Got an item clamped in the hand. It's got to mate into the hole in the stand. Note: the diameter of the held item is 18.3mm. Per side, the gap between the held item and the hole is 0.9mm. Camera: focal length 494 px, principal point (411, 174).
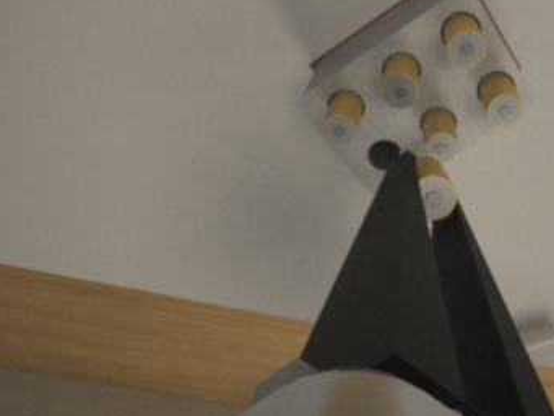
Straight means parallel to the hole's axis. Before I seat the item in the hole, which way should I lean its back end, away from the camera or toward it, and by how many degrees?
Away from the camera, by 15 degrees.
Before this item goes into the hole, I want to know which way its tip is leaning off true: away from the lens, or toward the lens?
Away from the lens
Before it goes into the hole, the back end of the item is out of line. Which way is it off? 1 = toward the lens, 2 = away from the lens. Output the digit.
1
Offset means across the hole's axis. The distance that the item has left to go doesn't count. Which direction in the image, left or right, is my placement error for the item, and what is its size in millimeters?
Right, 17.5 mm
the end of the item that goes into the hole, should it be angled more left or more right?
right
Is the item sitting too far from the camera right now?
No
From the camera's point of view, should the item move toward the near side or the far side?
Toward the far side.
